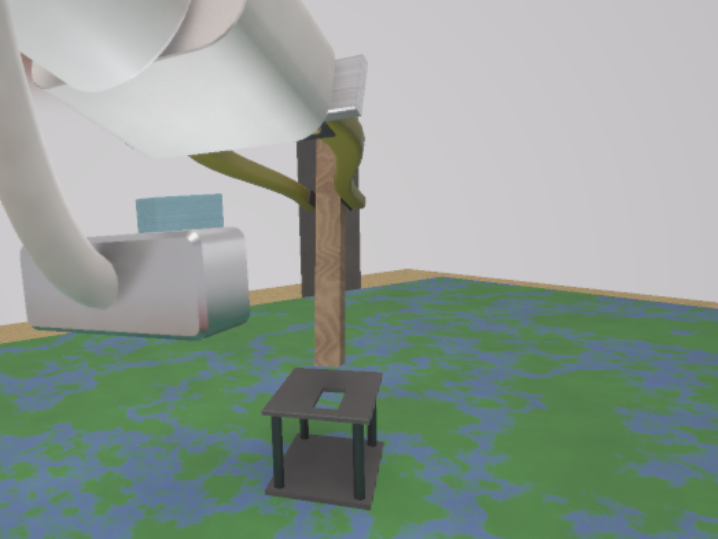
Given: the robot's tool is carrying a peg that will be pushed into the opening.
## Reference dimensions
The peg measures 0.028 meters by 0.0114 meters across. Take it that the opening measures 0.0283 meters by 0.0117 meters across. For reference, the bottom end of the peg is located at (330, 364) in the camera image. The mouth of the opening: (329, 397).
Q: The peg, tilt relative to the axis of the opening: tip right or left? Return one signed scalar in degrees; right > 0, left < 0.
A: -2

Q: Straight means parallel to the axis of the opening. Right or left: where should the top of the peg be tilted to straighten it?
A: left

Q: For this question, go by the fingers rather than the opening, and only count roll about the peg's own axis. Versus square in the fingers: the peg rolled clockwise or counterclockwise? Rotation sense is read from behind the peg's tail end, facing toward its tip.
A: Counterclockwise

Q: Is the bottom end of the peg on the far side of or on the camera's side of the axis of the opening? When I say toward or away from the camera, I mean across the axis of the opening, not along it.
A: Far side

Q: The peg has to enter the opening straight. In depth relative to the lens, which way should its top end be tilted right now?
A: Toward the lens

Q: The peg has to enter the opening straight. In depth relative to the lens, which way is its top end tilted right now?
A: Away from the lens

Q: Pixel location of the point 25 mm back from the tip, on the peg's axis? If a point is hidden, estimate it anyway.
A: (330, 313)

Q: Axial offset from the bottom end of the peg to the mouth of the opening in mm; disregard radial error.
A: 15 mm

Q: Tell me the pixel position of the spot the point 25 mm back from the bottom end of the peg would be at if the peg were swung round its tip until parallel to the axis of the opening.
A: (329, 314)

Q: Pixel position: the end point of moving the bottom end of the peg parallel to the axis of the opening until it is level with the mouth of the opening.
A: (331, 393)
